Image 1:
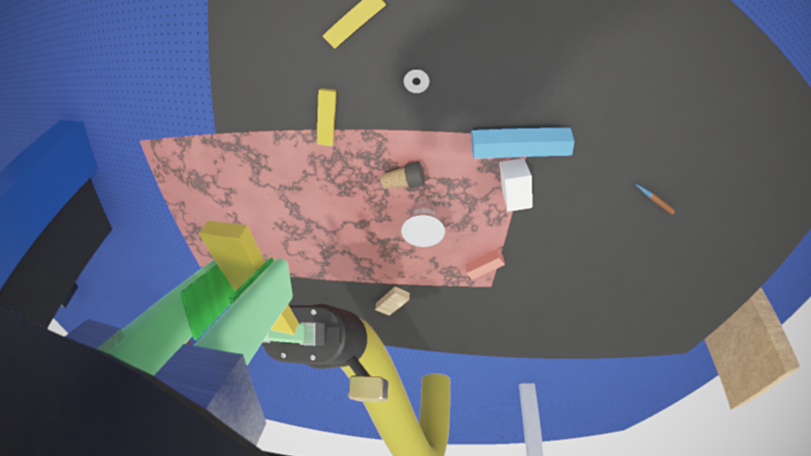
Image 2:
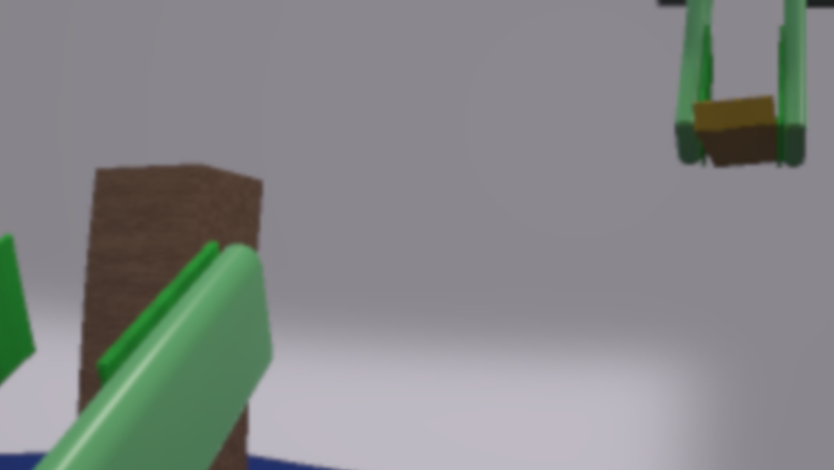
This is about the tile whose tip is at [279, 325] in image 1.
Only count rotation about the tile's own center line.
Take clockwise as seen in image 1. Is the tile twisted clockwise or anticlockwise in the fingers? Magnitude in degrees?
Clockwise, 7°
